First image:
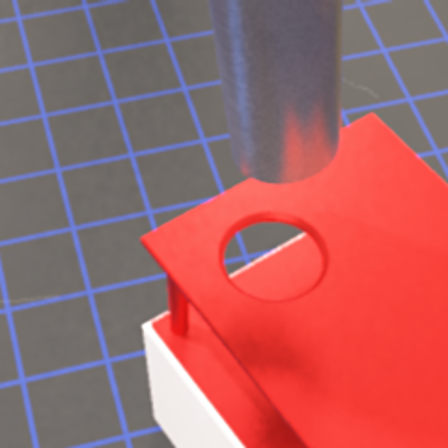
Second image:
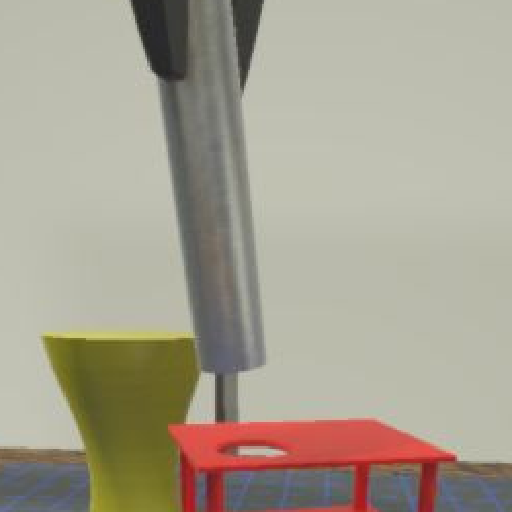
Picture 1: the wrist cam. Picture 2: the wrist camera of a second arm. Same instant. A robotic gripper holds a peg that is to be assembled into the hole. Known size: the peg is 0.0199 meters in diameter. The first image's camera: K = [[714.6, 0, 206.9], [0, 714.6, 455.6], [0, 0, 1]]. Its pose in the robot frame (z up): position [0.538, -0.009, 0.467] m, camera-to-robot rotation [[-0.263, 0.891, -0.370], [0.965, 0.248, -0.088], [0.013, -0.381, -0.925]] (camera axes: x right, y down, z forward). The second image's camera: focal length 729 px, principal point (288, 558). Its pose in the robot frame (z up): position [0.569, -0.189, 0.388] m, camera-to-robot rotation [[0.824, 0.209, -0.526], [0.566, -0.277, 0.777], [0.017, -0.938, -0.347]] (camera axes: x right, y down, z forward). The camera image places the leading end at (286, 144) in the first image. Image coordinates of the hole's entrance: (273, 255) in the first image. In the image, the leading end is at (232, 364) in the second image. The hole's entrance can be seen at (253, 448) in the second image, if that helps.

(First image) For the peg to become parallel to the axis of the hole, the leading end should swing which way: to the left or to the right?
left
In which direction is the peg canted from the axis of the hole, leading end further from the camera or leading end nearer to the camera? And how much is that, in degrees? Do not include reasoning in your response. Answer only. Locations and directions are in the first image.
1° nearer
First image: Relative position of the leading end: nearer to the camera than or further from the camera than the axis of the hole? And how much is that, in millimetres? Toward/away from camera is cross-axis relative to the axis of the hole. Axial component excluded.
6 mm further
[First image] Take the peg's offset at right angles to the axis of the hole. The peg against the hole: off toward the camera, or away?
away
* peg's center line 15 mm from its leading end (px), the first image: (280, 70)
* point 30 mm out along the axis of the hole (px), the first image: (291, 143)
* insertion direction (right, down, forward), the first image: [-0.01, 0.38, 0.92]
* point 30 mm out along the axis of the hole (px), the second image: (253, 341)
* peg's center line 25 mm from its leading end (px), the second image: (221, 271)
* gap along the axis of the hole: 24 mm
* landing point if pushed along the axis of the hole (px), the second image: (233, 446)
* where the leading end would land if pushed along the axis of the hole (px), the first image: (273, 231)
